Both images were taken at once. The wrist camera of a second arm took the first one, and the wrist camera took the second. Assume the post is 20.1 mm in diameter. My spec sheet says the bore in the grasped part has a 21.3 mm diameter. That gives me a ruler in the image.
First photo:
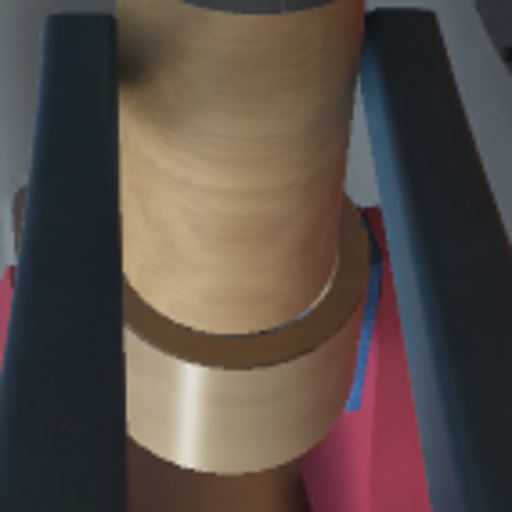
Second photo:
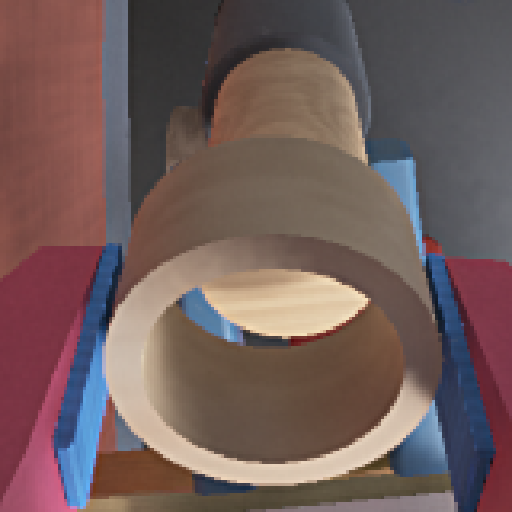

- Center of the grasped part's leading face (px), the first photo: [228, 239]
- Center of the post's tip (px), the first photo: [225, 236]
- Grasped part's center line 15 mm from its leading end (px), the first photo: [221, 339]
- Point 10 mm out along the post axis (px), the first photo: [221, 308]
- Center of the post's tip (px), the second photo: [289, 264]
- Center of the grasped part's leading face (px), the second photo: [272, 263]
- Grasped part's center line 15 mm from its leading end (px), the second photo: [272, 371]
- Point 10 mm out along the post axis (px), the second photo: [290, 325]
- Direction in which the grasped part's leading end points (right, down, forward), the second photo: [-0.04, -0.69, 0.72]
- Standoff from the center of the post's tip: 7 mm
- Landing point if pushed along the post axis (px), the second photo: [272, 222]
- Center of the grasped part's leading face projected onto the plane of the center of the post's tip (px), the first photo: [231, 188]
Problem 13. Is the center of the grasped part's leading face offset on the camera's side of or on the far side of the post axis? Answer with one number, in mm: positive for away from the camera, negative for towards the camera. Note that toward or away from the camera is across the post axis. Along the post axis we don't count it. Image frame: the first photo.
5
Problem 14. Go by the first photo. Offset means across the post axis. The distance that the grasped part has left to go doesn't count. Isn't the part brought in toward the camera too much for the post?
No
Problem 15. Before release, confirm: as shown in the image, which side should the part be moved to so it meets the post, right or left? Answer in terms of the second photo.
Right
